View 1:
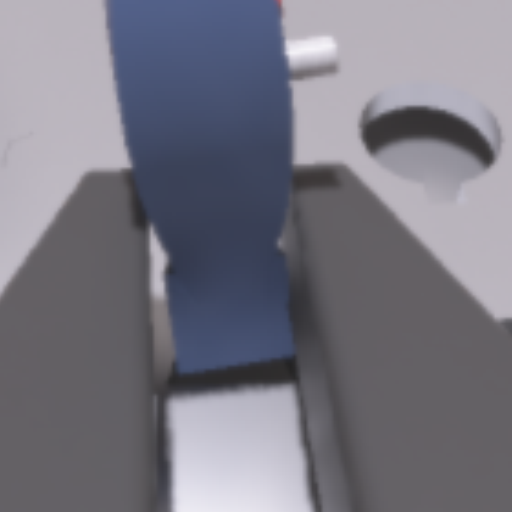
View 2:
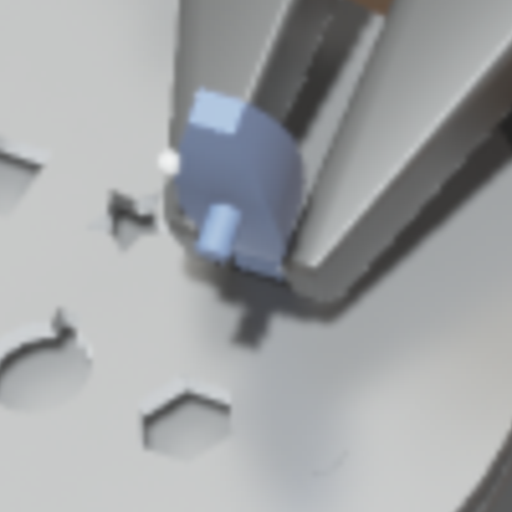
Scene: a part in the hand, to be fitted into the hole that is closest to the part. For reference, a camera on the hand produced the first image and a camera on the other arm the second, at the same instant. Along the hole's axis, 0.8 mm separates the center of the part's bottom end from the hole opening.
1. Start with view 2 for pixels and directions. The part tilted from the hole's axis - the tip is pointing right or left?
right

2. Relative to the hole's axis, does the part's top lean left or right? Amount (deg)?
left, 3°

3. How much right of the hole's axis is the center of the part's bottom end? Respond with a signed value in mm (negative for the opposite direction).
0.0

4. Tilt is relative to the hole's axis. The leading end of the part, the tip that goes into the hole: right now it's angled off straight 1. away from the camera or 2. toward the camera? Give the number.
1

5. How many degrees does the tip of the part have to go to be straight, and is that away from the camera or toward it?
15°, toward the camera

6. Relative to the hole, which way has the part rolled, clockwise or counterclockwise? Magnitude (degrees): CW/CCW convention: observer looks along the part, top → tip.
counterclockwise, 5°

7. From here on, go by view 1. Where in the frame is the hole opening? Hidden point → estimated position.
(235, 359)

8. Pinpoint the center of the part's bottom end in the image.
(234, 351)

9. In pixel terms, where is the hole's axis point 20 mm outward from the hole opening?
(243, 200)

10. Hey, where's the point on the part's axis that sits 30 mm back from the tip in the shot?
(191, 28)

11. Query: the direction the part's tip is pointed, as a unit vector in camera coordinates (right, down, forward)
[0.13, 0.85, 0.51]

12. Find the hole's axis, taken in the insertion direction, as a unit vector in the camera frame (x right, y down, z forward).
[0.02, 0.71, 0.70]

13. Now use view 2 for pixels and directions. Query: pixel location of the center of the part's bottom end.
(271, 263)

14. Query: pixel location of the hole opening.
(272, 266)

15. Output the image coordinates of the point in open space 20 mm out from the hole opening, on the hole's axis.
(251, 167)

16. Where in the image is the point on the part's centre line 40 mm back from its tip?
(225, 134)

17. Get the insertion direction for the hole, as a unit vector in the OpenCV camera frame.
[-0.02, 0.51, 0.86]

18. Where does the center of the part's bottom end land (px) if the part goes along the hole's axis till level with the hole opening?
(272, 267)

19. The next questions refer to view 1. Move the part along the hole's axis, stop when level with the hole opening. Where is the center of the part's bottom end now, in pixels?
(234, 357)
